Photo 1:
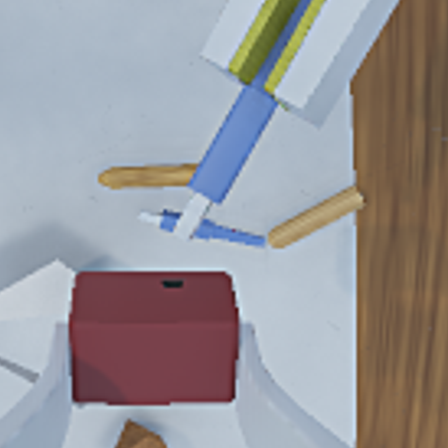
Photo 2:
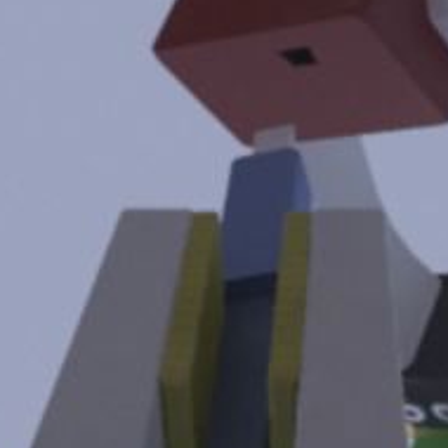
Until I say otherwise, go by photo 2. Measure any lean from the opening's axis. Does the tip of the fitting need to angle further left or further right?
Further right
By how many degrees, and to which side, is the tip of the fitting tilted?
7° to the left
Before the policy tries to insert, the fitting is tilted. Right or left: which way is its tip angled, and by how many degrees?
Left, 7 degrees
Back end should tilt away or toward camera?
away
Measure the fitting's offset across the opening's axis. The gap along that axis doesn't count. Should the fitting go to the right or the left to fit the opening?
It should go to the left.
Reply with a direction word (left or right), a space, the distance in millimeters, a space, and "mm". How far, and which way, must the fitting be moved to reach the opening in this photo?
left 1.3 mm
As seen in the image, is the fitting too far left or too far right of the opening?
Too far right
